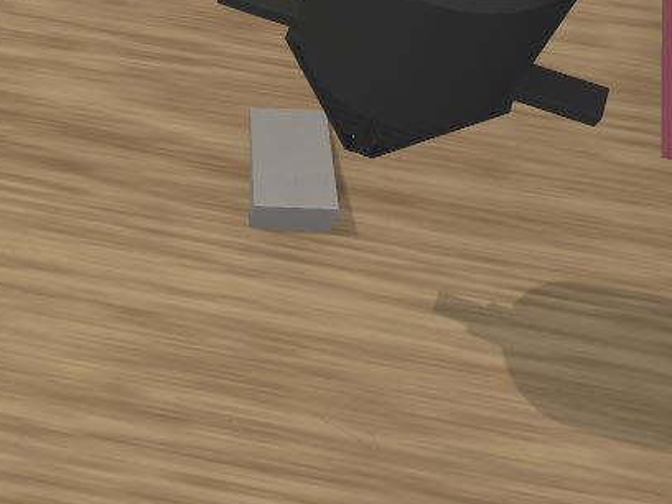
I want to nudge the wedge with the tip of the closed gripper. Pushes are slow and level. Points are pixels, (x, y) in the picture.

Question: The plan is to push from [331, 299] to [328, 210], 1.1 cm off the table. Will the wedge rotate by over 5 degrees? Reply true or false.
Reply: true
